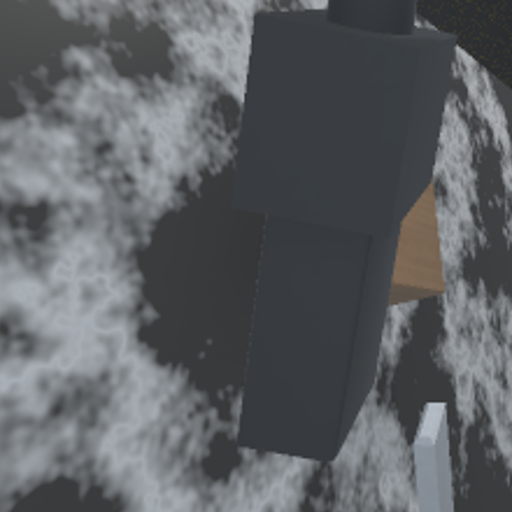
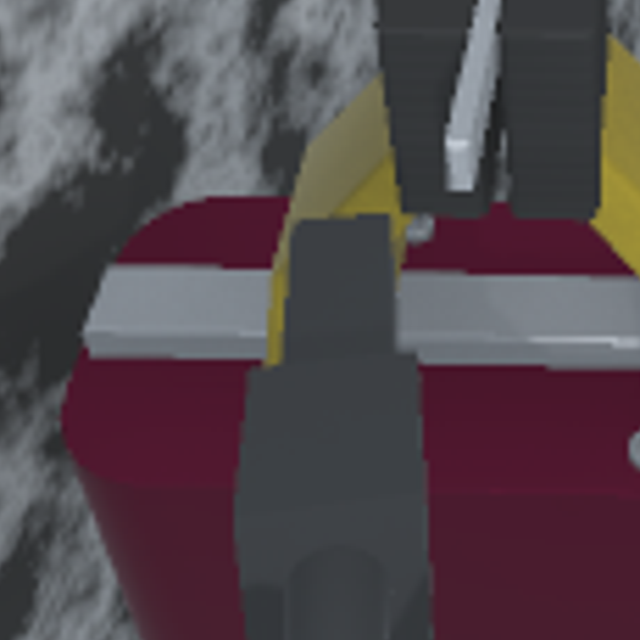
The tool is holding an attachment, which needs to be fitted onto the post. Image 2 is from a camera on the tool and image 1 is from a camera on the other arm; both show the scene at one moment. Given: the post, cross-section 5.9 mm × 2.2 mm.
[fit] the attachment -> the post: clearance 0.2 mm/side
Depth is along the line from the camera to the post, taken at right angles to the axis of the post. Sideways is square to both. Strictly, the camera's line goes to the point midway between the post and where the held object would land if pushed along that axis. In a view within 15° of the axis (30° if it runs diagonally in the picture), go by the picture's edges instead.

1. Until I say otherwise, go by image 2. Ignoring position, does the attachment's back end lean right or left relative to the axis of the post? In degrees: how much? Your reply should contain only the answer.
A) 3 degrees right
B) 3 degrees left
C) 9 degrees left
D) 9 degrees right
D
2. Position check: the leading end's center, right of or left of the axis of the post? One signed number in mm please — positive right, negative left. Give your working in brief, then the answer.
Leading end at (345, 274), post at (458, 170)
Gap along the axis ≈ 6.9 mm
Pushed straight on, it lands at (361, 221)
Its miss has a component of 81.1 px left
Scale that way ≈ 10.9 px/mm
Offset = 81.1 / 10.9 = 7.4 mm
Answer: -7.4
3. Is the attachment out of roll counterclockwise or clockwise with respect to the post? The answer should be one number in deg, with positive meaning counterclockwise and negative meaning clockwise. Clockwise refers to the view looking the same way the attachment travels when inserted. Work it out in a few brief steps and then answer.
Across its leading end, its midline runs from (296, 279) to (394, 268)
Matched to the post, that would run from (296, 279) to (394, 268)
So it's rolled about 0°
Answer: 0
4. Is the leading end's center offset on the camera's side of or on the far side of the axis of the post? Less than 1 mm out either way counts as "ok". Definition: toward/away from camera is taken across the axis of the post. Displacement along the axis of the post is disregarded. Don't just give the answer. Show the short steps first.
Image 2: leading end at (345, 274), post at (458, 170)
Image 1: leading end at (311, 412), post at (429, 418)
Let g be the gap along the axis, d the offset away from image 2's camera, and s the offset to the right in image 2
s ≈ -7.4 mm
In image 2 it looks 10.7 mm out along the axis: 0.65 g + 0.76 d + 0.03 s = 10.7
In image 1 it looks 2.6 mm out along the axis: 0.73 g - 0.59 d - 0.35 s = 2.6
Solving: g = 6.9 mm, d = 8.5 mm
Answer: Far side
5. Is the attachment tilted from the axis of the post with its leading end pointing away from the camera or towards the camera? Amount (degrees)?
Away, 12 degrees
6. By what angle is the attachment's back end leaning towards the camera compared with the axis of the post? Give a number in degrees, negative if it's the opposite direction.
+12
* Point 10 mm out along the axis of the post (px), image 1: (422, 342)
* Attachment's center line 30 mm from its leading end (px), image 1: (357, 109)
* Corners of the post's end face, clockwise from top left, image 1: (429, 402), (439, 402), (429, 436), (419, 436)
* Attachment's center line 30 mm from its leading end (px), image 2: (339, 517)
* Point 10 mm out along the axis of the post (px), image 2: (441, 246)
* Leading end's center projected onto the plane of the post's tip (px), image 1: (320, 467)
